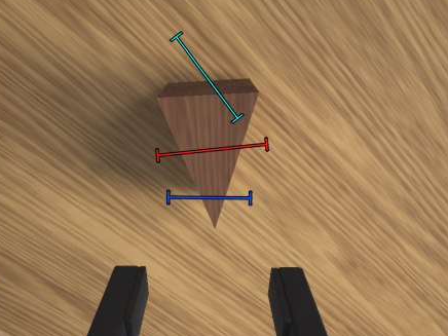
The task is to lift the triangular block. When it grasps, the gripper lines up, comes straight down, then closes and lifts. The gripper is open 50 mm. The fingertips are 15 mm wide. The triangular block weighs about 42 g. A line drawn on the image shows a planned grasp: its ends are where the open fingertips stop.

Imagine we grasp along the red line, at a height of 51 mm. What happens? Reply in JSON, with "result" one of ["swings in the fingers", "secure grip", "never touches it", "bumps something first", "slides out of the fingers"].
{"result": "never touches it"}
